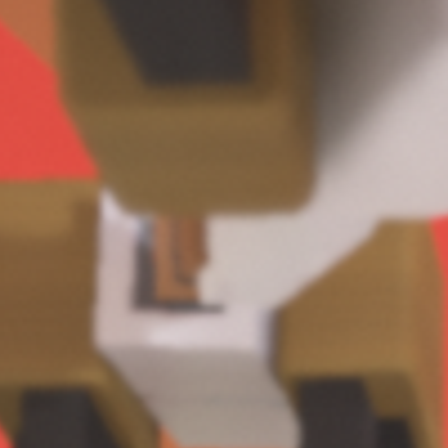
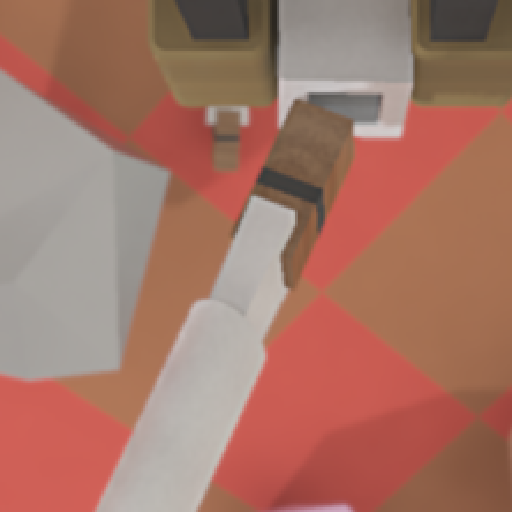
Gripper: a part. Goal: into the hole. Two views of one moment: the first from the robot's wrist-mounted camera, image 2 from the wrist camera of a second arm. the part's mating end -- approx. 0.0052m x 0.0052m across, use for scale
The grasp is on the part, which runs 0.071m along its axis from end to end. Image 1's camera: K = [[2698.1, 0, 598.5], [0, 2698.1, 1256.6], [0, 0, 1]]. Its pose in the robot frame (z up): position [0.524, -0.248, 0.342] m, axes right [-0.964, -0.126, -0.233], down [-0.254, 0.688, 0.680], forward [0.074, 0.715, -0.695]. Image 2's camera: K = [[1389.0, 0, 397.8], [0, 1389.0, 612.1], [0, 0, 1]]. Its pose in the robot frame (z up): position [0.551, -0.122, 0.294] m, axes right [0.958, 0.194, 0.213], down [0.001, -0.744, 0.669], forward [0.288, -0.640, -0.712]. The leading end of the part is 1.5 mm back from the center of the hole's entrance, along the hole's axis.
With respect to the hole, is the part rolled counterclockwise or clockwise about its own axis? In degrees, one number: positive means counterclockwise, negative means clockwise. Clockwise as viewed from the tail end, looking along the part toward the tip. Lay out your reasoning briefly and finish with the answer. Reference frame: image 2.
Across its tip, its midline runs from (296, 116) to (355, 137)
Matched to the hole, that would run from (296, 114) to (355, 139)
So it's rolled about 6° counterclockwise
So: 6
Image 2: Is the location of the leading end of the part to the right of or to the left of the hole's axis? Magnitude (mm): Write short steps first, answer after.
Tip at (326, 126), hole at (343, 110)
Gap along the axis ≈ 1.5 mm
Pushed straight in, it lands at (325, 109)
Its miss has a component of 17.5 px left
Scale that way ≈ 12.26 px/mm
Offset = 17.5 / 12.26 = 1.4 mm
So: 1.4 mm left
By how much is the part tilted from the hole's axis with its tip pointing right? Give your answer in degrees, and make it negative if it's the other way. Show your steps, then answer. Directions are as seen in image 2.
Tip at (326, 126)
30 mm back along its center line: (176, 448)
If it were straight, that would be at (332, 492)
The difference has a component of 151.0 px left
At about 12.83 px/mm, that's 151.0 / 12.83 = 11.8 mm
Its tail end leans asin(11.8 / 30) = 23° that way, so its tip points right
So: 23
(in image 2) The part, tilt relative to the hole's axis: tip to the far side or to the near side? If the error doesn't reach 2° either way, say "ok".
far side
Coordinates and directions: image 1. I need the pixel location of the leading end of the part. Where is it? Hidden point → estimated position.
(195, 258)
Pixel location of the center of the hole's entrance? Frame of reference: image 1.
(179, 264)
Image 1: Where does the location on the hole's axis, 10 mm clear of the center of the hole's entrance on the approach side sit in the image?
(140, 206)
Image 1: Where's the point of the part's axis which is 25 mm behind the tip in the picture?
(277, 178)
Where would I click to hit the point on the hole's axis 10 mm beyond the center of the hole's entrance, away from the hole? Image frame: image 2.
(345, 229)
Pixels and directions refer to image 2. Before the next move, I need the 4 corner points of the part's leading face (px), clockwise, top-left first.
(295, 96), (355, 119), (355, 155), (297, 134)
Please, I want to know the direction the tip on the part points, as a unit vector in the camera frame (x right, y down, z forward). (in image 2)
[0.37, -0.90, 0.23]
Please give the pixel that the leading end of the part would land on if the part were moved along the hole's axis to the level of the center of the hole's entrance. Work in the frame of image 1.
(201, 266)
